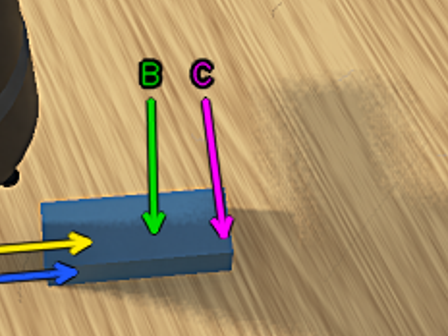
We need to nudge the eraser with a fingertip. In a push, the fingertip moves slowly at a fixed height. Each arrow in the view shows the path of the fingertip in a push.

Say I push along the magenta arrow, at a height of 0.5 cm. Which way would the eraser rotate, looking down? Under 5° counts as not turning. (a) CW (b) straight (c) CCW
a
